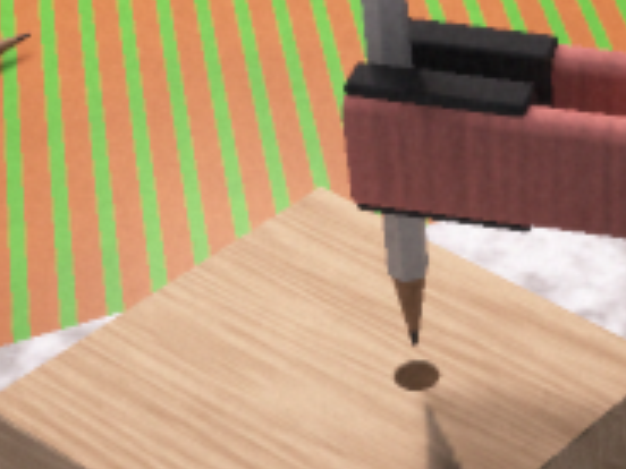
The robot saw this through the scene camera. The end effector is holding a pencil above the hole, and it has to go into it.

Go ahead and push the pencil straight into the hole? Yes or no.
Yes. It's lined up and straight, so slide it straight in.
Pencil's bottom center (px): (415, 346)
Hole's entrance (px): (417, 375)
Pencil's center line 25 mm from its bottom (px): (404, 228)
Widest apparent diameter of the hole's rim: 45 px
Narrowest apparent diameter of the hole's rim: 29 px
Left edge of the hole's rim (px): (394, 377)
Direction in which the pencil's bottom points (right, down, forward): [-0.03, 0.75, 0.66]
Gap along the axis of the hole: 6.6 mm
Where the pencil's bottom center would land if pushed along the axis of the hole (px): (417, 375)
